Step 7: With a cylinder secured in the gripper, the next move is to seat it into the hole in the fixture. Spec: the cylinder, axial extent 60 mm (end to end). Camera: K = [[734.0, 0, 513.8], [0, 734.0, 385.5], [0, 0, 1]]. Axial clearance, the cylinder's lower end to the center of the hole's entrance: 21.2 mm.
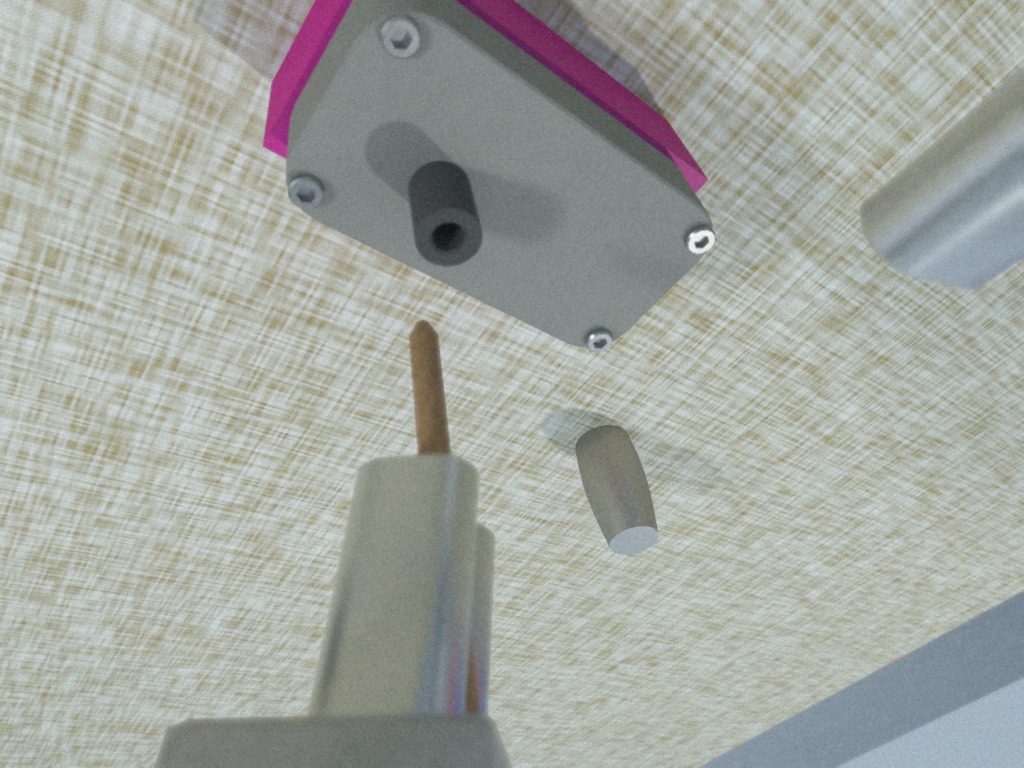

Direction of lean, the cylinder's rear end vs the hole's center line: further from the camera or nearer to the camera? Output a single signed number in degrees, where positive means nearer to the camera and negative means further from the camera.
-7

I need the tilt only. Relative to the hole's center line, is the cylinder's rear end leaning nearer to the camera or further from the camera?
further

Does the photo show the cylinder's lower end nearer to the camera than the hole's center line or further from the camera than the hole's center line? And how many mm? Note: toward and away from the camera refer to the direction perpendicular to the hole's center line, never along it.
further, 0.7 mm

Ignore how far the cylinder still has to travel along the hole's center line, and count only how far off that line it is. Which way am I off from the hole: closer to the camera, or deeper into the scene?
Deeper into the scene.

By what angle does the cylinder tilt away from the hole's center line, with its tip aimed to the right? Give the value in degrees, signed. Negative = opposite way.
2

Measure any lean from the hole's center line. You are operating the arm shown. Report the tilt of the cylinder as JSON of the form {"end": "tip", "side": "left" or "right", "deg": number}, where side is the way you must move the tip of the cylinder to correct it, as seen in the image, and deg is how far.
{"end": "tip", "side": "left", "deg": 2}
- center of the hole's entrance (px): [449, 238]
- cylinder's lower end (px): [422, 324]
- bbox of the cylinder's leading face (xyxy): [416, 320, 428, 328]
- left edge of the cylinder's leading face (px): [416, 325]
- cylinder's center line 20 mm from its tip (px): [432, 429]
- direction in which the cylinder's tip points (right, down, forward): [-0.14, -0.79, 0.60]
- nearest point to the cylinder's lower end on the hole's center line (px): [463, 314]
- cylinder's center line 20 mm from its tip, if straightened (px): [434, 417]
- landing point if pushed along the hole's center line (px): [412, 247]
